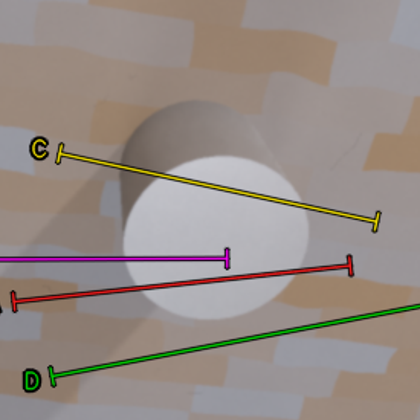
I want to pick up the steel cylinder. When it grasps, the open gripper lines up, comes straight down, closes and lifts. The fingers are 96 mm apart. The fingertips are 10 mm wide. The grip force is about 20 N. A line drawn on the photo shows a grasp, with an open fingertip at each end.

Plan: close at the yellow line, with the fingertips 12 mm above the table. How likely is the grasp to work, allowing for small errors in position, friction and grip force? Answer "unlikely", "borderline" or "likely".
likely
